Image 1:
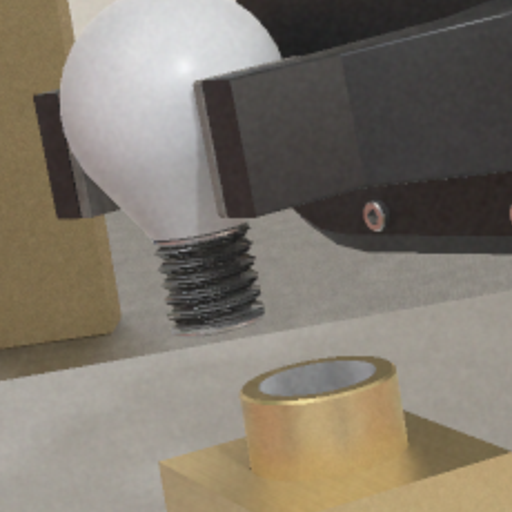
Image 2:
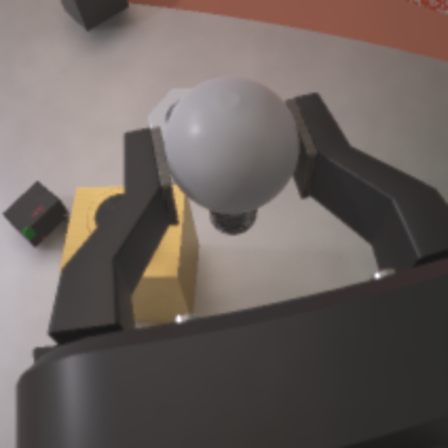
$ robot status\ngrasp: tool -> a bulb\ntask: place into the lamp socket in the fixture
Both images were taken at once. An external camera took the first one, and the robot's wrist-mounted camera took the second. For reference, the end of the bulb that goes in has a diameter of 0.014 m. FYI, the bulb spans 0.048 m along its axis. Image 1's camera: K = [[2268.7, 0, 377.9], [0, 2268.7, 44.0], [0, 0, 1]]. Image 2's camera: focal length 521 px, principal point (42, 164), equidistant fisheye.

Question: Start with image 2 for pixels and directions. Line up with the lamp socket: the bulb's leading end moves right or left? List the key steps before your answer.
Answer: Leading end at (233, 214), lamp socket at (118, 214)
Gap along the axis ≈ 1.5 mm
Pushed straight in, it lands at (233, 217)
Its miss has a component of 110.1 px right
Scale that way ≈ 3.42 px/mm
Offset = 110.1 / 3.42 = 32.2 mm
So: Left
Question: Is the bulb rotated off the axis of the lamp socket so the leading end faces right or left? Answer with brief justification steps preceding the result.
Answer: Leading end at (233, 214)
30 mm back along its center line: (231, 151)
If it were straight, that would be at (226, 152)
The difference has a component of 5.8 px right
At about 4.15 px/mm, that's 5.8 / 4.15 = 1.4 mm
Its back end leans asin(1.4 / 30) = 3° that way, so its leading end points left
So: Left
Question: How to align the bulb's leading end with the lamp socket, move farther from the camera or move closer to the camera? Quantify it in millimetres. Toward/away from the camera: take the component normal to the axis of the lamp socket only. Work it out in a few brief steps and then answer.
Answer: Image 2: leading end at (233, 214), lamp socket at (118, 214)
Image 1: leading end at (218, 325), lamp socket at (317, 377)
Let g be the gap along the axis, d the offset away from image 2's camera, and s the offset to the right in image 2
s ≈ 32.2 mm
In image 2 it looks -14.6 mm out along the axis: 0.54 g + 0.82 d - 0.16 s = -14.6
In image 1 it looks 9.4 mm out along the axis: 0.97 g - 0.17 d + 0.18 s = 9.4
Solving: g = 1.5 mm, d = -12.5 mm
So: 12.5 mm farther
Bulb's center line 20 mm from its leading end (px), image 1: (191, 186)
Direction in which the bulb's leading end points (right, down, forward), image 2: [0.31, 0.58, 0.76]
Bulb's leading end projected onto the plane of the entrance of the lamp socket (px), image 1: (220, 335)
